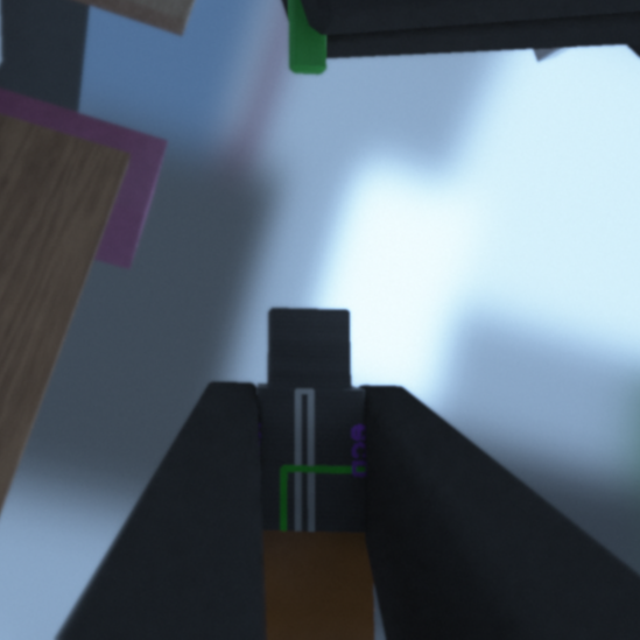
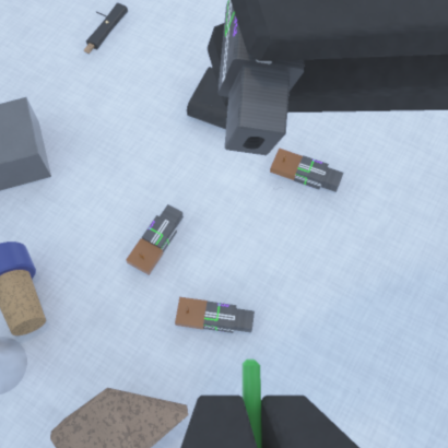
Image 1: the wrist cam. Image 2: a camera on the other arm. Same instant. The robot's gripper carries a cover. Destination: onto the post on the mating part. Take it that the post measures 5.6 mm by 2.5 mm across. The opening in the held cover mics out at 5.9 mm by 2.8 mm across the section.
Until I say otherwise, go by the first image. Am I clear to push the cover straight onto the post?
Not yet. Tilt the cover's back end 6 degrees further from the camera, pivoting on its leading end. Twist it 8 degrees clockwise, as seen from its back end. Move the cover 0.6 mm to the right and 1.0 mm further from the camera. Then push it straight on.
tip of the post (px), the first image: (307, 72)
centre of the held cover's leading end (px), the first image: (307, 309)
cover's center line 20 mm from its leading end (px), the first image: (307, 464)
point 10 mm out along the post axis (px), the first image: (308, 140)
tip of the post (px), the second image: (251, 359)
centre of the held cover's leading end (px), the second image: (253, 142)
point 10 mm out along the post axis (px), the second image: (250, 293)
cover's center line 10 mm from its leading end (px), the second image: (258, 84)
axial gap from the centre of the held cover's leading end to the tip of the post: 34.1 mm
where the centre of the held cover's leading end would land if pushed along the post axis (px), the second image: (256, 359)
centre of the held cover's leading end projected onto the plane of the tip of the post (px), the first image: (303, 70)
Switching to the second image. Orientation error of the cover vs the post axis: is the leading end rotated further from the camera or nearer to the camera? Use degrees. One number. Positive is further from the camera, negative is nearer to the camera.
-3
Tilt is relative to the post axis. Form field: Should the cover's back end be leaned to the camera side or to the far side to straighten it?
The back end should be leaned 3° to the camera side.
